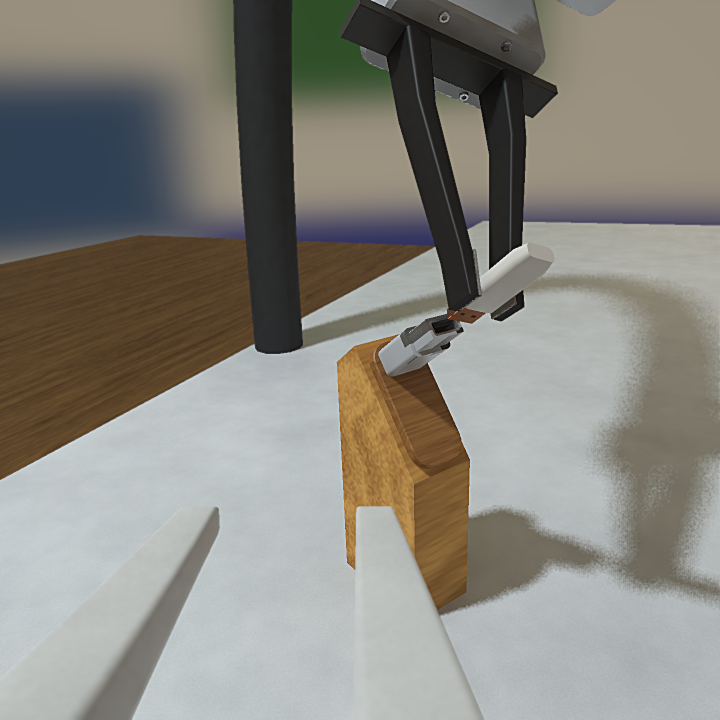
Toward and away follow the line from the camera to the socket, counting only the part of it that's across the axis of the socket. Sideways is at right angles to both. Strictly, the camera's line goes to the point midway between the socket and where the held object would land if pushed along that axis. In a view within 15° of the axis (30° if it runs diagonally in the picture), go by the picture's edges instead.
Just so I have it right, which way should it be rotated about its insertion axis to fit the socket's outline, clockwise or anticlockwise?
Anticlockwise
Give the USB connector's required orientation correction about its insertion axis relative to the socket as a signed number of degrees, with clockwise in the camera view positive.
-23°
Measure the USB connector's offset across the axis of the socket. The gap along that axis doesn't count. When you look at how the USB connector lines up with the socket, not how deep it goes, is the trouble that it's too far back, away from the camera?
Yes
